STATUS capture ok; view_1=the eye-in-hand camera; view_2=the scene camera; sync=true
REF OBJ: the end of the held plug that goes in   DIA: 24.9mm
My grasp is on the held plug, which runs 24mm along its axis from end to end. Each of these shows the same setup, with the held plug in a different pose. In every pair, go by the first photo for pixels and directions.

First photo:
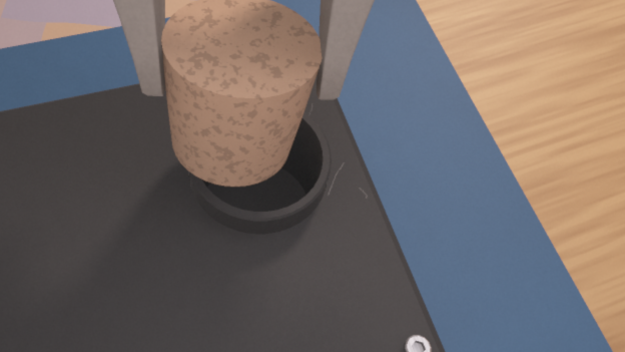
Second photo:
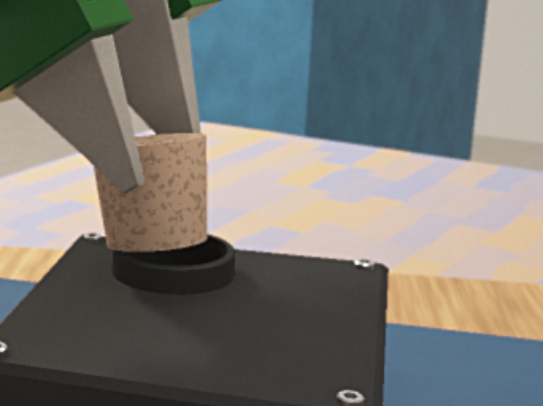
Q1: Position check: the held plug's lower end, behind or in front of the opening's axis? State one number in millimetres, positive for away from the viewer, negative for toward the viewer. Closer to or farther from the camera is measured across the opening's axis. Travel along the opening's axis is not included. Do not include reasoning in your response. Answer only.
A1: 1
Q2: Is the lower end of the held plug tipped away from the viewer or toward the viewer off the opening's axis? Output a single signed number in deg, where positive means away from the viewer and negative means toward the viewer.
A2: -10
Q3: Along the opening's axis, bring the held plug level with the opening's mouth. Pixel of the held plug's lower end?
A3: (231, 147)
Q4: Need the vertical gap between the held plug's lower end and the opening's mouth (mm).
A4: 3 mm

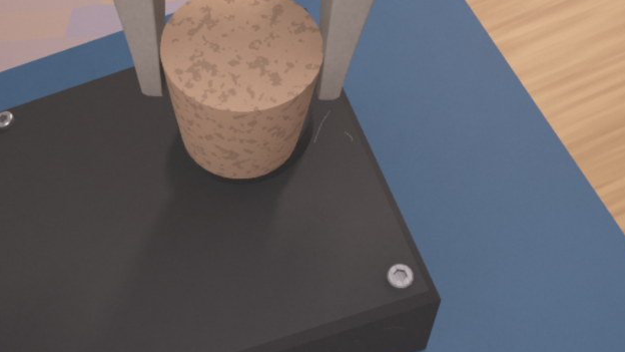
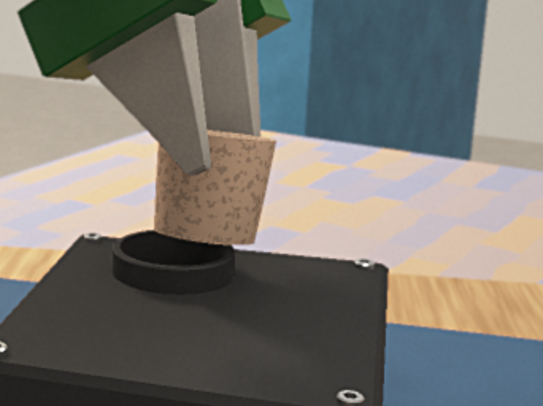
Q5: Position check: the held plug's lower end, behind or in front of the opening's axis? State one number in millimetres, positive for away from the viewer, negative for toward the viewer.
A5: -7
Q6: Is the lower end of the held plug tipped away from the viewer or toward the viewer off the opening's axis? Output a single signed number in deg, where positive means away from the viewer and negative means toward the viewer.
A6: 4
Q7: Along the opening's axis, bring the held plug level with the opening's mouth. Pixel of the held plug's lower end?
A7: (244, 139)
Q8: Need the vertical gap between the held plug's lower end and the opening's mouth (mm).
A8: 4 mm

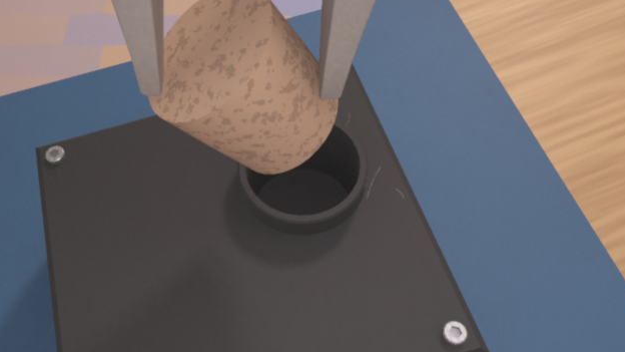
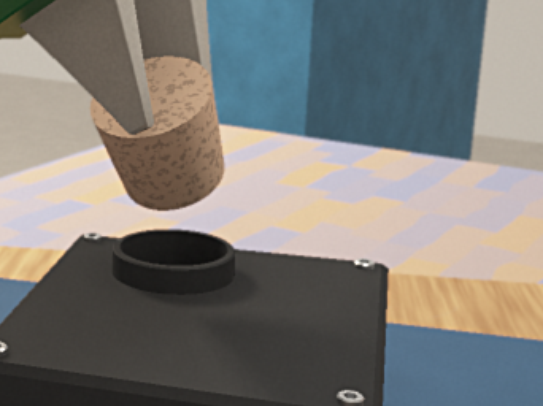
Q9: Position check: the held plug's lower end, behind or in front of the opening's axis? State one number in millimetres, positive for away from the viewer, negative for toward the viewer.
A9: -1
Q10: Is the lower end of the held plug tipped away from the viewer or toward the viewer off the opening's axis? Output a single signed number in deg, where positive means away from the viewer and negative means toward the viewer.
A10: 0
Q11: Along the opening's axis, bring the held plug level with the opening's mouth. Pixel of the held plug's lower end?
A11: (287, 168)
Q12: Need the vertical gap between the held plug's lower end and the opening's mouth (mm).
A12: 19 mm

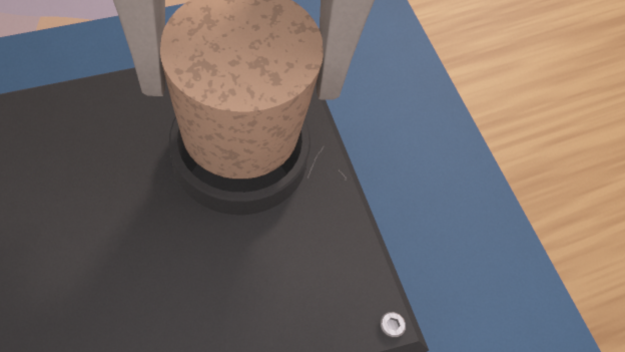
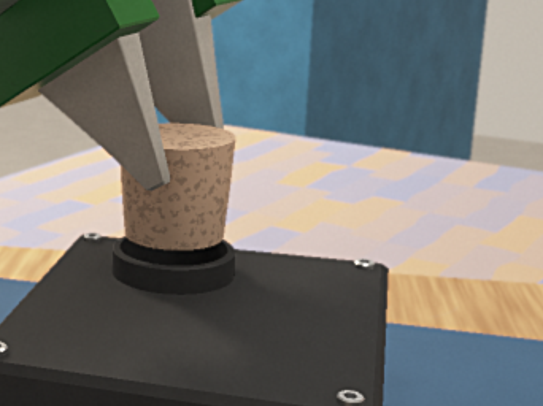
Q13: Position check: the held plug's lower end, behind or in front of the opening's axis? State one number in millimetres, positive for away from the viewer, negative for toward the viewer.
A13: 0
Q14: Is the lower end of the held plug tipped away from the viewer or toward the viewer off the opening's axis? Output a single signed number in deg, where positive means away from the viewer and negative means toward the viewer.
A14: 0
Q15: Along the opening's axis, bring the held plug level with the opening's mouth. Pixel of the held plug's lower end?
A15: (239, 137)
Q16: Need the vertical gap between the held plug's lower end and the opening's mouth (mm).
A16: 3 mm
